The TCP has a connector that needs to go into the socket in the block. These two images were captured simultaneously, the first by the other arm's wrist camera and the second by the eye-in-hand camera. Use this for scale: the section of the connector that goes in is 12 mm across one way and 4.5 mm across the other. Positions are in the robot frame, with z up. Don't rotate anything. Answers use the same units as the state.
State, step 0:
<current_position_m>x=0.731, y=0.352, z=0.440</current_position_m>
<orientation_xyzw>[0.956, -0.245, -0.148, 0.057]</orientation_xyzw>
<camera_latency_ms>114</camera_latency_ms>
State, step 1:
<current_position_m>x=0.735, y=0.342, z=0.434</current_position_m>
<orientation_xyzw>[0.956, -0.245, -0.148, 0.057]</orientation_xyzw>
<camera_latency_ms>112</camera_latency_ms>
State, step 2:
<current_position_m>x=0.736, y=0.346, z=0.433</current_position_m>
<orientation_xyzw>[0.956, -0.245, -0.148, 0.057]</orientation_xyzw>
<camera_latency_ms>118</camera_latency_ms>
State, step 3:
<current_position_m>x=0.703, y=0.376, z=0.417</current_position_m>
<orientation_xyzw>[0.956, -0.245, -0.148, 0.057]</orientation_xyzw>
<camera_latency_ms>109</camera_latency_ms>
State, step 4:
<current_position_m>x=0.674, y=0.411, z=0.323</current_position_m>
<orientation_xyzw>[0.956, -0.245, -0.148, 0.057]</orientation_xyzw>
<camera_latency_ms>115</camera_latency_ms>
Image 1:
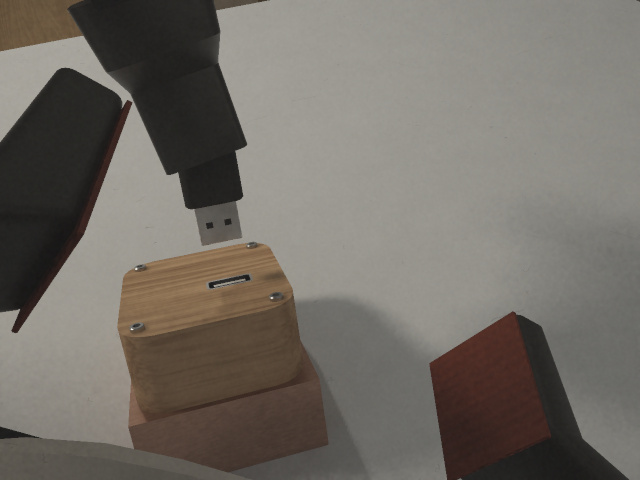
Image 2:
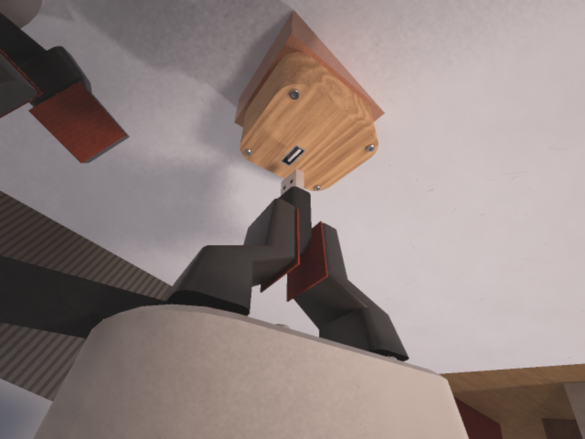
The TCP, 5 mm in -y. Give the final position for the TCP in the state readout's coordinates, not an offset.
x=0.674, y=0.406, z=0.323
